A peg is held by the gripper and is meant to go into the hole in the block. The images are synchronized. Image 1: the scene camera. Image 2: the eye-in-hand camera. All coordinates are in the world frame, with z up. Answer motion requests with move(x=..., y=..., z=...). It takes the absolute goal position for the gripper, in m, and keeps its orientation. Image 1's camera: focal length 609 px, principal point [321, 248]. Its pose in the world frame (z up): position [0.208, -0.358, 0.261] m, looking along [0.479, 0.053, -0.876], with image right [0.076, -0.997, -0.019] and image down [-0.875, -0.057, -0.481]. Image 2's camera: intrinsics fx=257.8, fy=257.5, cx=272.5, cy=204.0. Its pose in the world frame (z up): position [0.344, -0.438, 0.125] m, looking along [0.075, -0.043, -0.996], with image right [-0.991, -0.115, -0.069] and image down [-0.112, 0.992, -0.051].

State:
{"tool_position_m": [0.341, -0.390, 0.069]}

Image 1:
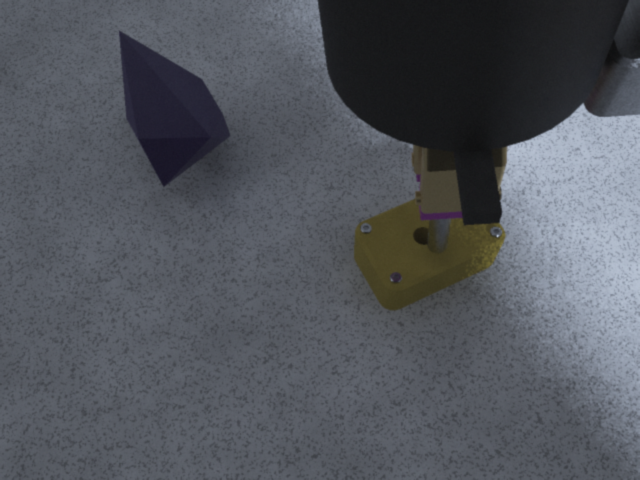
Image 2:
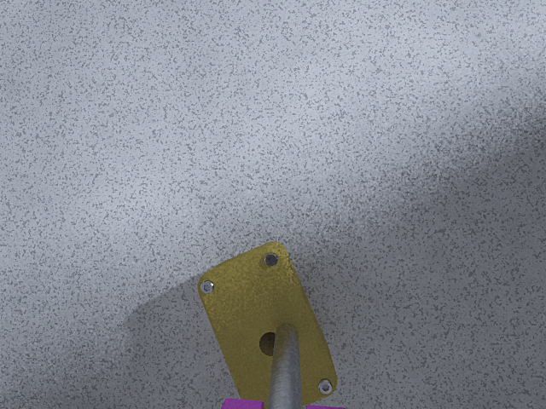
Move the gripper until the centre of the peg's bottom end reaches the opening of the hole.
move(x=0.347, y=-0.384, z=0.066)
